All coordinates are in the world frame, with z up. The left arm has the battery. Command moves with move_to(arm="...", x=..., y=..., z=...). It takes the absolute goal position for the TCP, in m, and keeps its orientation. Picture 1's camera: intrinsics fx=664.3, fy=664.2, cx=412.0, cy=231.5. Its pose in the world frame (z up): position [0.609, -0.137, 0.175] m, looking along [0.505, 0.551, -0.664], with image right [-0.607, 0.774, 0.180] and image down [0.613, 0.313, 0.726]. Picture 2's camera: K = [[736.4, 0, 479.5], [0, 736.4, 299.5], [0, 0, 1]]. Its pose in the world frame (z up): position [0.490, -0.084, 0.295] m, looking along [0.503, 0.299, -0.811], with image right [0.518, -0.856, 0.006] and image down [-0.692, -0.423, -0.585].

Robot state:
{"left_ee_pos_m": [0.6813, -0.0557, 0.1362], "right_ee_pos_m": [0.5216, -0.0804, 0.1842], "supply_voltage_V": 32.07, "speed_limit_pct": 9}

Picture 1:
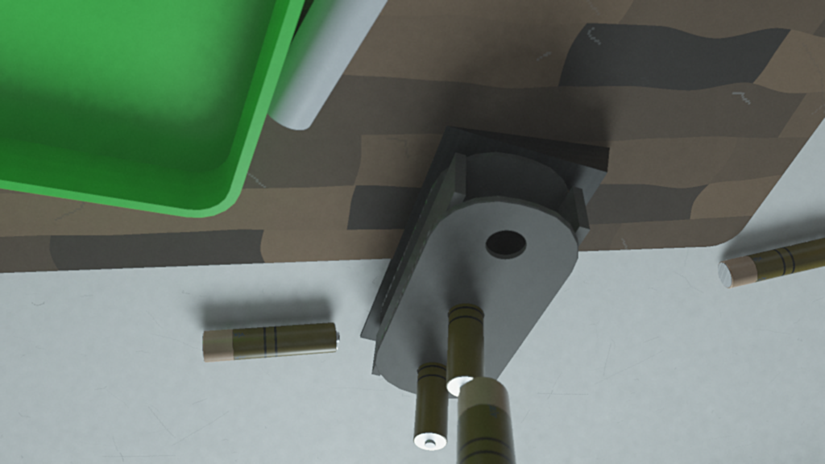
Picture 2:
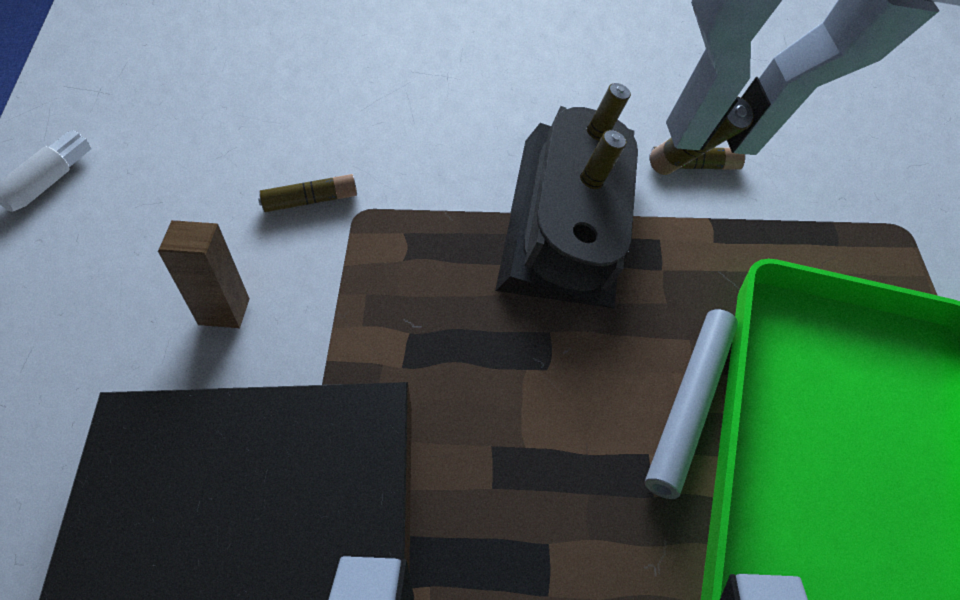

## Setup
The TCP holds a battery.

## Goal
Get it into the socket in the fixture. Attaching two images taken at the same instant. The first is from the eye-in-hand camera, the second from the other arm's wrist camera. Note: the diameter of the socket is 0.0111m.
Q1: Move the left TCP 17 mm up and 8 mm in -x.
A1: move_to(arm="left", x=0.6733, y=-0.0557, z=0.1532)
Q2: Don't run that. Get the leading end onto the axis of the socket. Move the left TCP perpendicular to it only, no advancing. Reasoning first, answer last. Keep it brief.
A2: Now at [0.6813, -0.0557, 0.1362]
Move by [0.0012, 0.0098, 0.0023]
x: 0.6813 + 0.0012 = 0.6825
y: -0.0557 + 0.0098 = -0.0459
z: 0.1362 + 0.0023 = 0.1385
=> move_to(arm="left", x=0.6825, y=-0.0459, z=0.1385)
